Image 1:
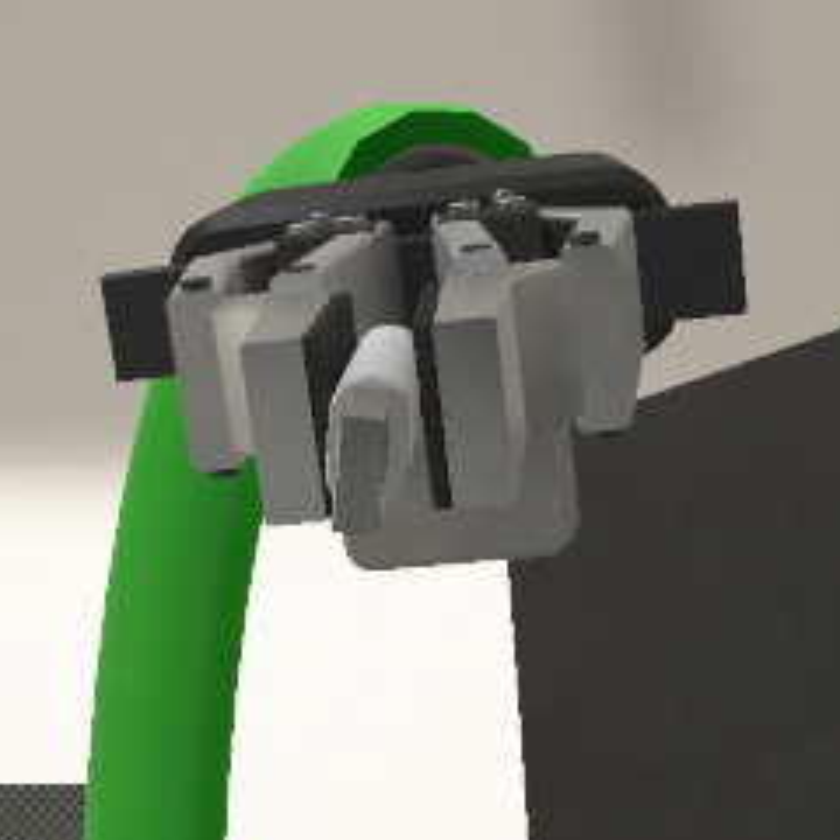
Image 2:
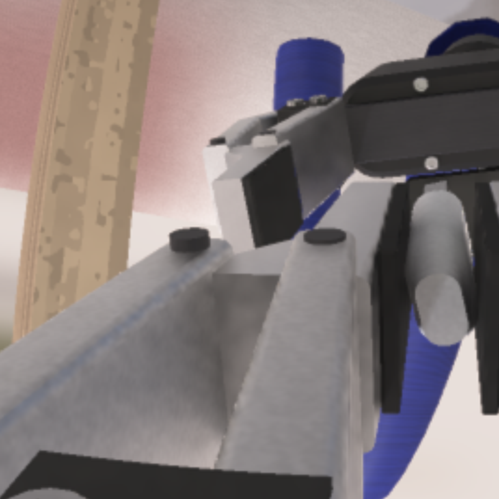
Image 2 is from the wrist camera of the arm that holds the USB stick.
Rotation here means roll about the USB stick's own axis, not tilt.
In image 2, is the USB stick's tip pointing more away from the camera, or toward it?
Away
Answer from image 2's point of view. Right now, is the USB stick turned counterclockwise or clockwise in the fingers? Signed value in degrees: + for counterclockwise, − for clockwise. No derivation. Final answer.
12
